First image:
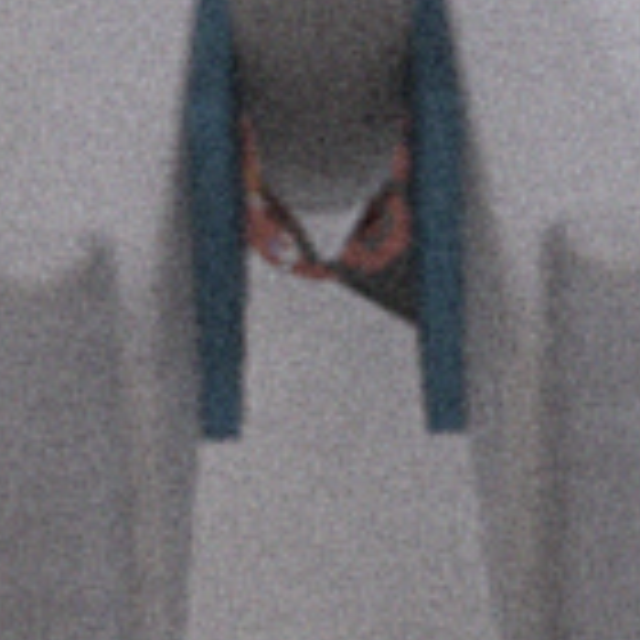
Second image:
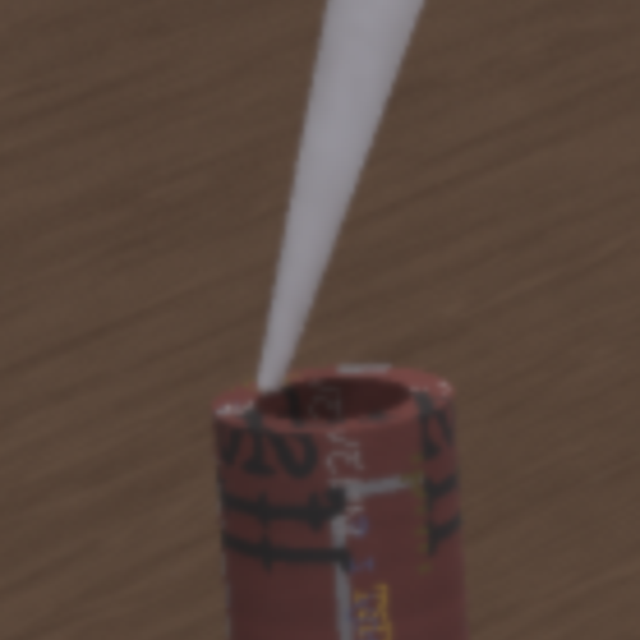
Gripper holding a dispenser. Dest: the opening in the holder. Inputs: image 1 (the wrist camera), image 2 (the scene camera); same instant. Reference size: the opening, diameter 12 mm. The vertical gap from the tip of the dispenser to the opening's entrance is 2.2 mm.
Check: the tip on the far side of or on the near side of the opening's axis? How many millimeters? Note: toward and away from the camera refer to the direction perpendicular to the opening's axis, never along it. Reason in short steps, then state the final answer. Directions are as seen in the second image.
Tip at (268, 387), opening at (332, 398)
Gap along the axis ≈ 2.2 mm
Pushed straight in, it lands at (270, 416)
Its miss has a component of 13.2 px to the near side
Scale that way ≈ 3.62 px/mm
Offset = 13.2 / 3.62 = 3.6 mm
So: Near side, 3.6 mm
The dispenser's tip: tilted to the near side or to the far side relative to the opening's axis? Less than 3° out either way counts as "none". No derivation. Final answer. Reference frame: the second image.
Near side
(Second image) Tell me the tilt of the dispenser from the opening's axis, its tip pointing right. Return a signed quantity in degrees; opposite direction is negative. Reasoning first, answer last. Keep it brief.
Tip at (268, 387)
20 mm back along its center line: (339, 129)
If it were straight, that would be at (249, 127)
The difference has a component of 89.1 px right
At about 13.57 px/mm, that's 89.1 / 13.57 = 6.6 mm
Its rear end leans asin(6.6 / 20) = 19° that way, so its tip points left
So: -19
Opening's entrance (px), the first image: (325, 179)
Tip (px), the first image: (328, 251)
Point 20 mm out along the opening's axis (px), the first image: (310, 220)
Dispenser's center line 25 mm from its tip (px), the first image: (326, 194)
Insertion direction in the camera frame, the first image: [0.06, -0.07, 1.00]
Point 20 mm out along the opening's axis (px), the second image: (314, 140)
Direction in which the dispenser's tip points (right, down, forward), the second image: [-0.27, 0.96, 0.05]
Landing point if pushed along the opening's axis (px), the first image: (330, 246)
